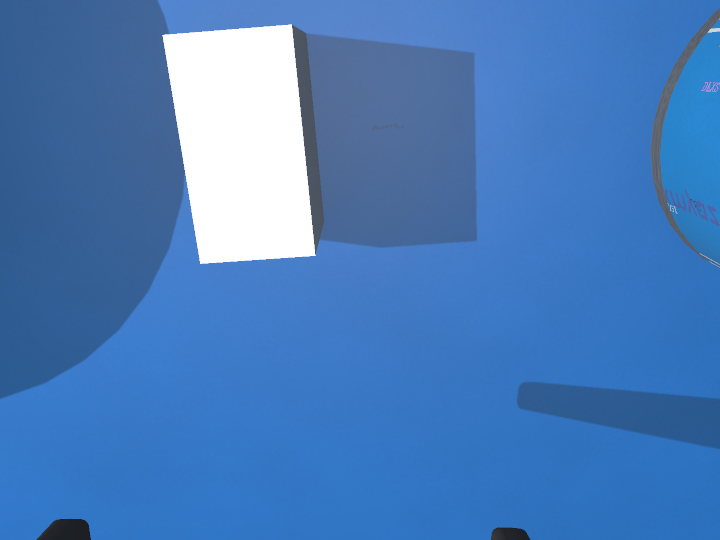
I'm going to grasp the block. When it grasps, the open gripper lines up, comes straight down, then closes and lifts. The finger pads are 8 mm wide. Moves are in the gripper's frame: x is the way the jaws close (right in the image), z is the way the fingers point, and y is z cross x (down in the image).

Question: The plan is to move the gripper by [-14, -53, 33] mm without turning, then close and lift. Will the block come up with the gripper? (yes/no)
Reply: no

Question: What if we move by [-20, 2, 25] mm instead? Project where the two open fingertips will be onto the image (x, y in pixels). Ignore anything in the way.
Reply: [42, 450] and [363, 457]

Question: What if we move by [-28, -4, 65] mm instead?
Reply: [87, 336] and [331, 341]
